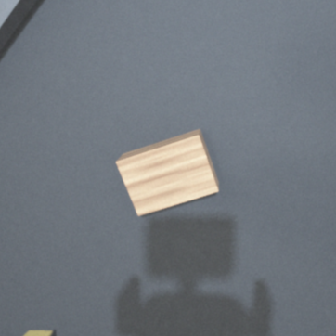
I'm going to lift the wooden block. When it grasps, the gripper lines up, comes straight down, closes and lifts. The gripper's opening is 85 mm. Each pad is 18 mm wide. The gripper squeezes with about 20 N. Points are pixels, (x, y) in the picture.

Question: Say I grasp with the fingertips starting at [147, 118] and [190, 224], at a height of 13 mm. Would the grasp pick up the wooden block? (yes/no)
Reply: yes
